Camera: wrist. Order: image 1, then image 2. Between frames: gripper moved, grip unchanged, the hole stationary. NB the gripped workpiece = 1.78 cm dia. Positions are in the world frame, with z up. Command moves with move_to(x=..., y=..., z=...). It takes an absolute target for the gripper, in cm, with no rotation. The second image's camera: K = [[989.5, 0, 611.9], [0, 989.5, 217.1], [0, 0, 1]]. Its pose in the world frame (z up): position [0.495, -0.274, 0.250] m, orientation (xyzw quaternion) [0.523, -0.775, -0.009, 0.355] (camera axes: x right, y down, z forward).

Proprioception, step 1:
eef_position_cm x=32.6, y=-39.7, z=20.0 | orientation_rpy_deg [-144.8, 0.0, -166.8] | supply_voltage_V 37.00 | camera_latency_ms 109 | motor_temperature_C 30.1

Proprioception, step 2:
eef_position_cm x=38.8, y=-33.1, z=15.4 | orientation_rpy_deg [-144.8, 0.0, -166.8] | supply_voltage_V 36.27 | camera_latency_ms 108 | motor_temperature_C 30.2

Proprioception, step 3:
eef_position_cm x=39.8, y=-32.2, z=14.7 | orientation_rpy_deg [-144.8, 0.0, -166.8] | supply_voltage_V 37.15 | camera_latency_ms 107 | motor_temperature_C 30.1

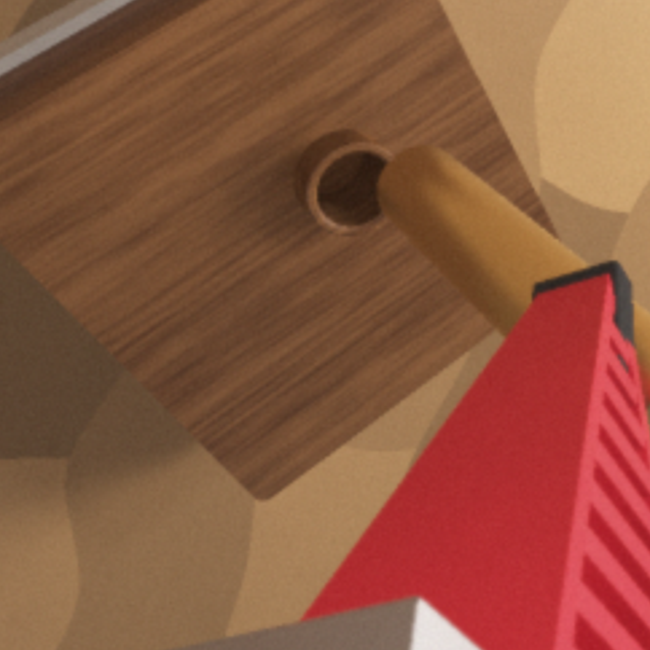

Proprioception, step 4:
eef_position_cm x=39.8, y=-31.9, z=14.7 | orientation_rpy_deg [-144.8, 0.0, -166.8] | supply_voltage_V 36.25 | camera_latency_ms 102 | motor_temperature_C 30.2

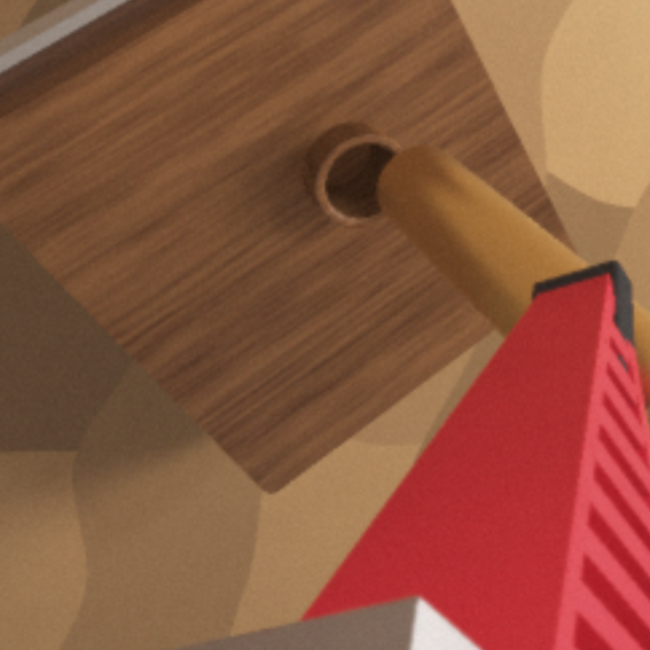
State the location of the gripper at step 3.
x=39.8, y=-32.2, z=14.7
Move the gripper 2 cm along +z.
move_to(x=39.8, y=-31.9, z=16.7)
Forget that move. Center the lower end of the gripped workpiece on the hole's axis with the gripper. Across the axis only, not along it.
move_to(x=38.9, y=-31.5, z=14.7)
